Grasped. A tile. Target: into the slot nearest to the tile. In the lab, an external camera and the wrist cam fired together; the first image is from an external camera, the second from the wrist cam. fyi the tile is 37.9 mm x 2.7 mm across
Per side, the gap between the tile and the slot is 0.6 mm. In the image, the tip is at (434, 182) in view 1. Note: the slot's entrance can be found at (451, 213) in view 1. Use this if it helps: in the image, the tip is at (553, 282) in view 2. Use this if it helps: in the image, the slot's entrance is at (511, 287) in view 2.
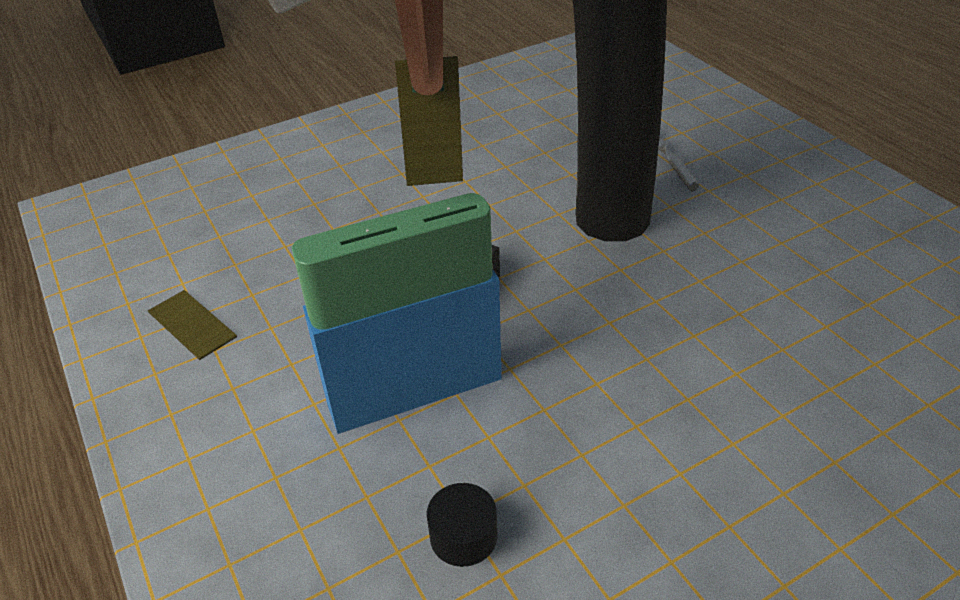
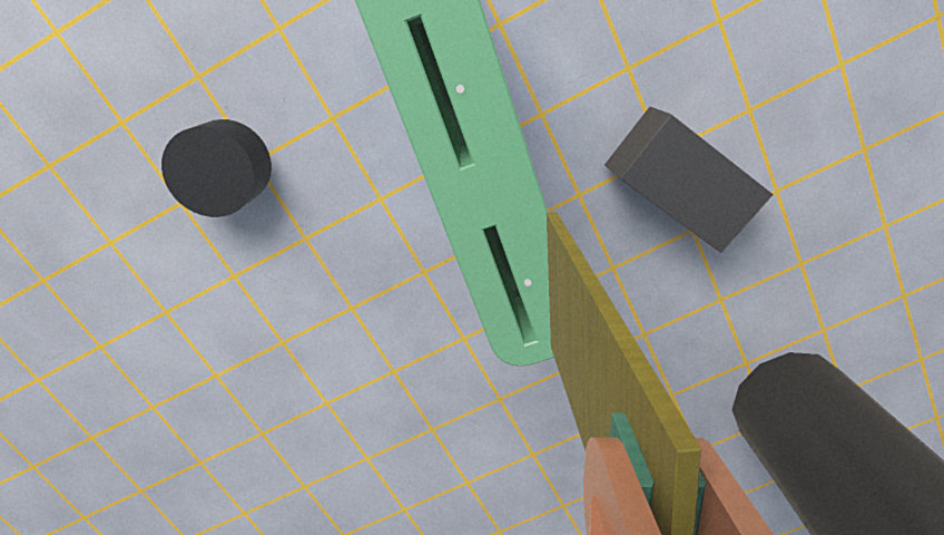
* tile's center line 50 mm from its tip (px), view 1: (430, 115)
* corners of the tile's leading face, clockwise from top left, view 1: (406, 184), (462, 179), (463, 181), (406, 186)
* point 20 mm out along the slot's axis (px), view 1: (449, 188)
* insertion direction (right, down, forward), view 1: [0.03, 0.73, 0.68]
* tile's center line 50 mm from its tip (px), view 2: (601, 394)
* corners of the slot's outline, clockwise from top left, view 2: (483, 230), (495, 226), (536, 341), (525, 344)
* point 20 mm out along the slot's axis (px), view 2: (516, 318)
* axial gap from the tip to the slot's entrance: 18.9 mm
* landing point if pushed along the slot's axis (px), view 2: (544, 257)
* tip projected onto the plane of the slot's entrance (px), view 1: (436, 205)
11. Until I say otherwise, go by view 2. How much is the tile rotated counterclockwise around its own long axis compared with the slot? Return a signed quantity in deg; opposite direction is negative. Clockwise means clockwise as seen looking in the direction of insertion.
-15
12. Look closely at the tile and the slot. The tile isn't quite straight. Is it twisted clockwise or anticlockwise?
clockwise
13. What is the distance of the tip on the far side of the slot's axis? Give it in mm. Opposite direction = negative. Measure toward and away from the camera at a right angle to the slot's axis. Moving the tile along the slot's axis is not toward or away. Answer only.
-6.6
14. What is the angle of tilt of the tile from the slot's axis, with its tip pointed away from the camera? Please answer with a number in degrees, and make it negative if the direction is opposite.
-1
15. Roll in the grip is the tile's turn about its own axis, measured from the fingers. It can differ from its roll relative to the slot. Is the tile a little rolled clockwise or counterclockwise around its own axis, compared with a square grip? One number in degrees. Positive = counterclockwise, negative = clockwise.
4
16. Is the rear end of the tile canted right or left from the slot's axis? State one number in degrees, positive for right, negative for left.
1
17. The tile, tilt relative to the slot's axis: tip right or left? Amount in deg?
left, 1°
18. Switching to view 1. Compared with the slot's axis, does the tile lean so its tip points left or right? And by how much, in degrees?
left, 1°
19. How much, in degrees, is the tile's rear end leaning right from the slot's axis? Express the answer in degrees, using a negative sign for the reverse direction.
1
